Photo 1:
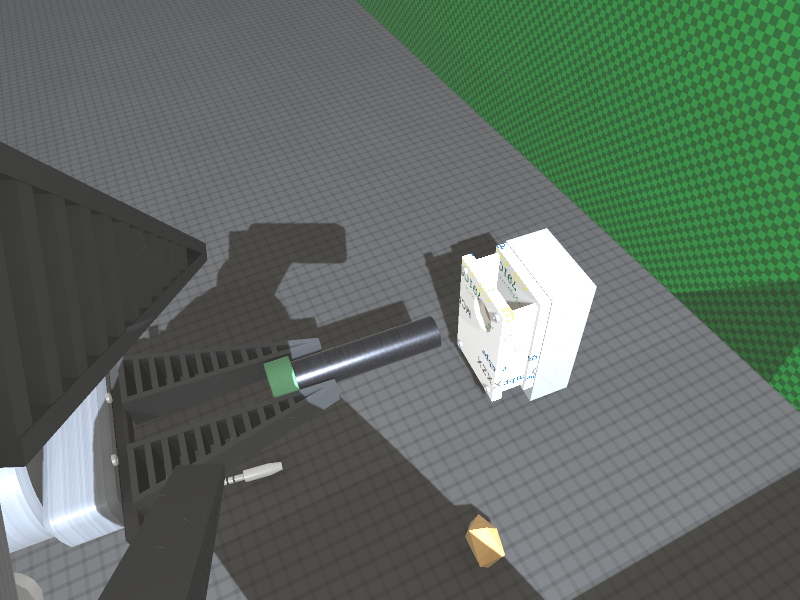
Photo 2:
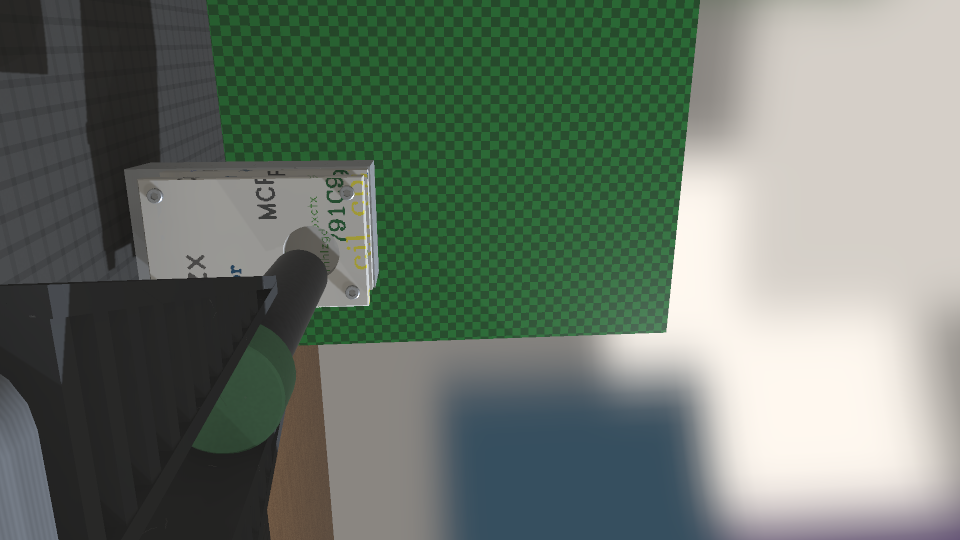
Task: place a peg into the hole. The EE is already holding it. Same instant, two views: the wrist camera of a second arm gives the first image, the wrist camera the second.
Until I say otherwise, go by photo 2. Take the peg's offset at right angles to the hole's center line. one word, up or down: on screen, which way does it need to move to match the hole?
up

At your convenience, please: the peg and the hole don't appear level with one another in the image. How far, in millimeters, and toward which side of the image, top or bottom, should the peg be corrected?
Toward the top, 0.8 mm

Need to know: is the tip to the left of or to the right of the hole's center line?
Right

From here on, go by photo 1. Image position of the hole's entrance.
[482, 314]

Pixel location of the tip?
[434, 331]

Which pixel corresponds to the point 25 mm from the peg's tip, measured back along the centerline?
[389, 346]

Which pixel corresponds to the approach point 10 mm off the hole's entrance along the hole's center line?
[465, 320]

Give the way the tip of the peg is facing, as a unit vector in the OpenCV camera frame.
[0.93, -0.30, 0.23]

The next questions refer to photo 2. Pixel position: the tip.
[299, 276]

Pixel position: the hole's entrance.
[311, 253]

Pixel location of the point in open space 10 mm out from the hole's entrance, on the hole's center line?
[306, 260]

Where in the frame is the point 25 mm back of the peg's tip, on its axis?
[284, 300]

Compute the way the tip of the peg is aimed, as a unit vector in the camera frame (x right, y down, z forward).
[-0.09, -0.25, 0.96]

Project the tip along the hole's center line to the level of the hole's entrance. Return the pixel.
[313, 255]

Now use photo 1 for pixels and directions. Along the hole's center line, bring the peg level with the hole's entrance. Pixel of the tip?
[483, 315]

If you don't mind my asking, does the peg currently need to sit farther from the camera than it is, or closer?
farther
